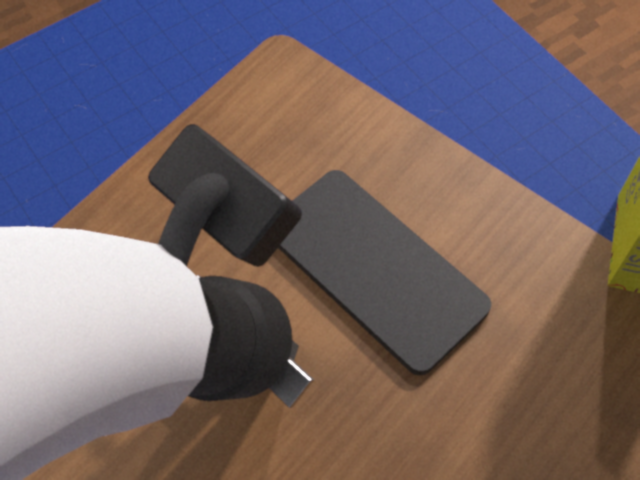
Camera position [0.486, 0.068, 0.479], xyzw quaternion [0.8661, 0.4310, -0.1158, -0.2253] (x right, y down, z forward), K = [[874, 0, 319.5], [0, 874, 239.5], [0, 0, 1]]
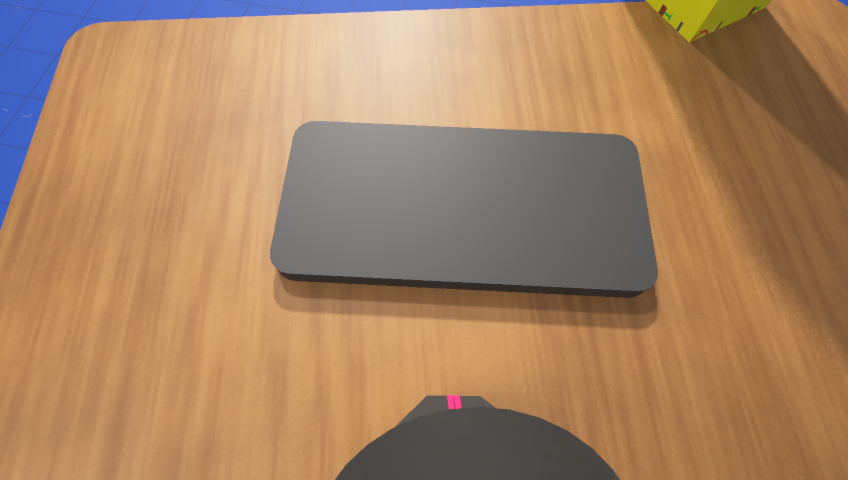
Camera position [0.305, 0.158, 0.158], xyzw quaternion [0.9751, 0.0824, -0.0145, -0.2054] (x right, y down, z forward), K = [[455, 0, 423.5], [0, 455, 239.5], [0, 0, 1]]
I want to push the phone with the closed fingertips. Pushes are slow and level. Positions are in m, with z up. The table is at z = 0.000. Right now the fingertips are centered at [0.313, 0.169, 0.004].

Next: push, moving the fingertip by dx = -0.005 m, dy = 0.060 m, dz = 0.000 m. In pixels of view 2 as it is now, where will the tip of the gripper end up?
[461, 236]

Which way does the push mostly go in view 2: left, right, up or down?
up

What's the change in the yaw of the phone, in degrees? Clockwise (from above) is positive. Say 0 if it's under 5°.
0

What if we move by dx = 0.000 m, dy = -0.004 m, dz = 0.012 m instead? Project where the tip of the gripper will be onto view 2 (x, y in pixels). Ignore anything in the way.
[453, 418]
